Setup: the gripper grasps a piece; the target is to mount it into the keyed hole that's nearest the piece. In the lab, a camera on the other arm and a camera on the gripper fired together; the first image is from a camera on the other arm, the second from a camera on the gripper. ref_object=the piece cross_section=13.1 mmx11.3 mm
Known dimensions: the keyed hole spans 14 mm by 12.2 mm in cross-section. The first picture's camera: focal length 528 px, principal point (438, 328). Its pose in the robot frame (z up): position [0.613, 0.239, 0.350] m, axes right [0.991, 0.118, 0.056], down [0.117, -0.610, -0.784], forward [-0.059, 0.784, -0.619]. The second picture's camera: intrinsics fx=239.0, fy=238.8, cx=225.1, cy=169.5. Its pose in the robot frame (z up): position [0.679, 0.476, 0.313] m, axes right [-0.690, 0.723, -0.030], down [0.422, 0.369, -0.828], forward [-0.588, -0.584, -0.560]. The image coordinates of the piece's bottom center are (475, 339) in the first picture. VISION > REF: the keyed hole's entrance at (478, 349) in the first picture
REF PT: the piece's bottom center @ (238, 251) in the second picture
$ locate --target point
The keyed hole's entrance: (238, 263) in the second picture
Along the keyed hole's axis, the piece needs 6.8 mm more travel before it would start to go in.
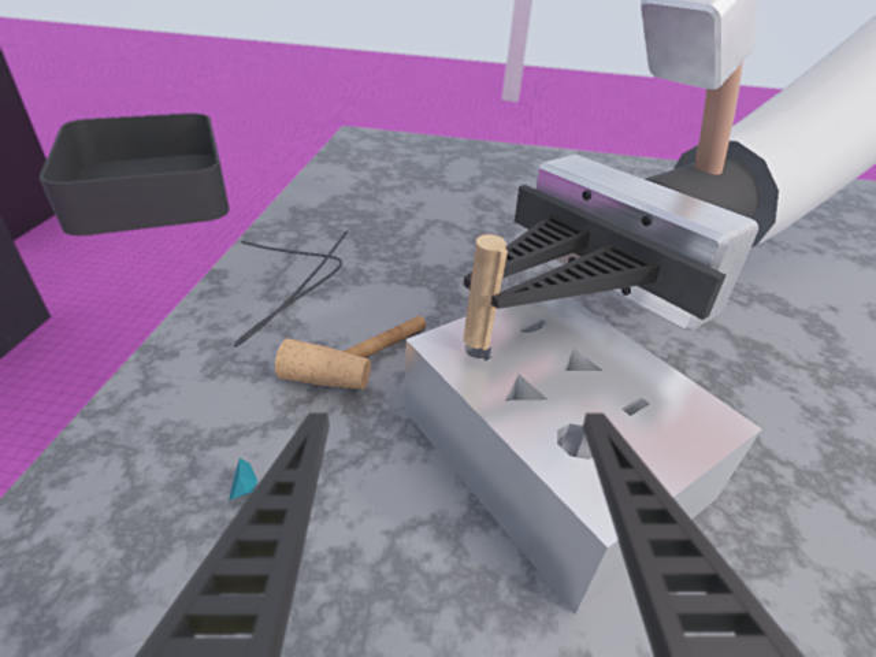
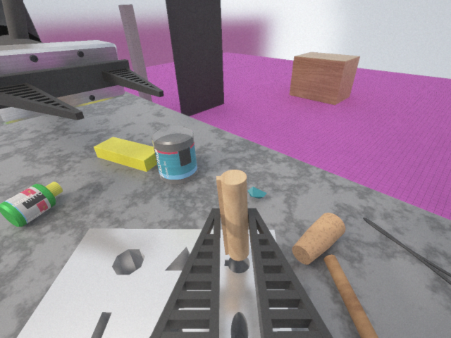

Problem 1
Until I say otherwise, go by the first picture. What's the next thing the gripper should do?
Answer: Swing the piece's top 2° further from the camera, pivoting on its bottom. Twist it 3° clockwise, as seen from its top. Move the piece 1.6 mm to the right and 1.5 mm further from the camera. Then push it straight in.
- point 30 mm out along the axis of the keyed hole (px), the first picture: (485, 294)
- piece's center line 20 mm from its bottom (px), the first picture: (481, 304)
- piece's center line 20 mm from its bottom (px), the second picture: (236, 226)
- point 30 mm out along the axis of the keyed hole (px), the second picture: (238, 225)
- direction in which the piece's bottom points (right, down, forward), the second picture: [0.08, 0.83, 0.55]
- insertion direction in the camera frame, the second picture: [0.03, 0.83, 0.56]
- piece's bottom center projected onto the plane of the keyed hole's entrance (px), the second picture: (238, 259)
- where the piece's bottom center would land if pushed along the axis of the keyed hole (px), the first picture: (474, 351)
